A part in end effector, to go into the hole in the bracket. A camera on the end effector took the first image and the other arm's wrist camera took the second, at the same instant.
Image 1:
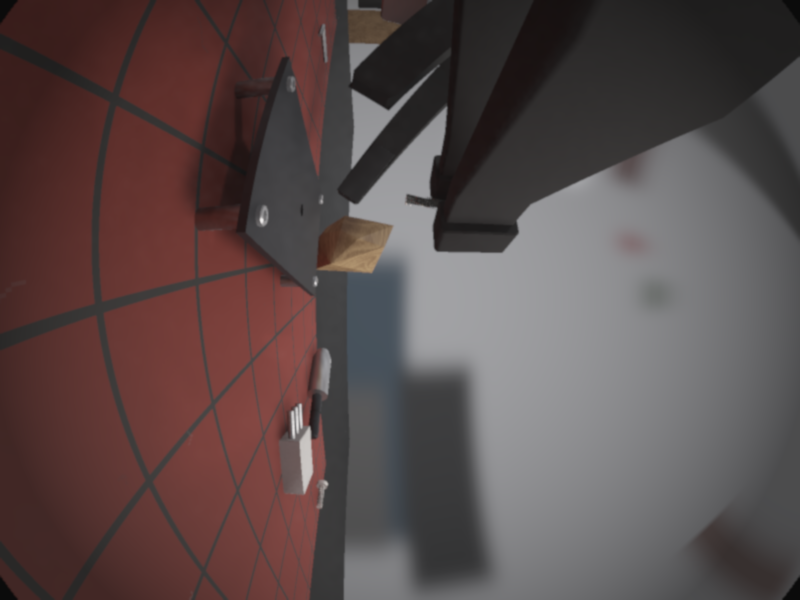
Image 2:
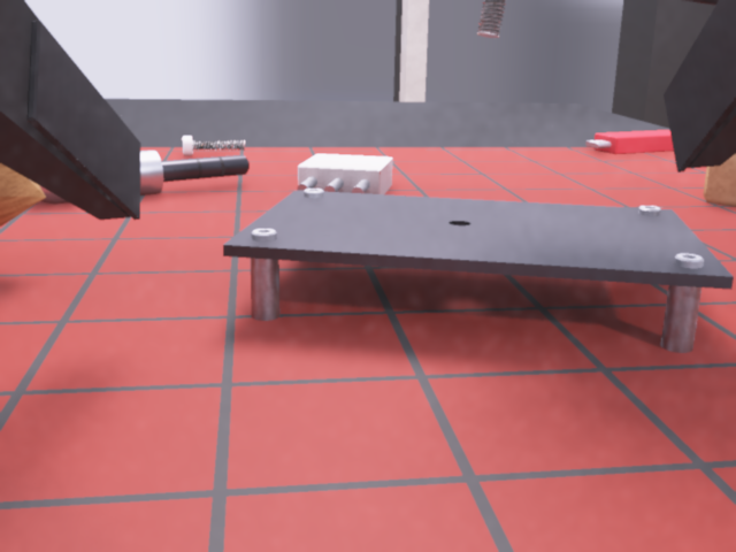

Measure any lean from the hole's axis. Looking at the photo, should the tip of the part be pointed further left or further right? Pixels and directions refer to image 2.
It should be pointed further right.
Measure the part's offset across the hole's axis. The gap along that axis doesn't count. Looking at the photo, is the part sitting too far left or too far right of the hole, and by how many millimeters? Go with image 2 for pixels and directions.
Too far right, 3 mm
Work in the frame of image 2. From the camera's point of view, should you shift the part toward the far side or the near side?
The far side
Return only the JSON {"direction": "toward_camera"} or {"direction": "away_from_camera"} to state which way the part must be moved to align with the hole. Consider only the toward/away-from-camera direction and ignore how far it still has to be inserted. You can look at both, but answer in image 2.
{"direction": "away_from_camera"}
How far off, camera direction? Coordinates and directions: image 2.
3 mm too close to the camera.
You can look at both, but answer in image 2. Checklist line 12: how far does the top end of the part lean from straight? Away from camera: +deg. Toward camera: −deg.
9°
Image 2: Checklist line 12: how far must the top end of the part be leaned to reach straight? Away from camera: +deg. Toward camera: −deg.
-9°
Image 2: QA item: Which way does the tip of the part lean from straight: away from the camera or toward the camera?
The tip leans 9° toward the camera.
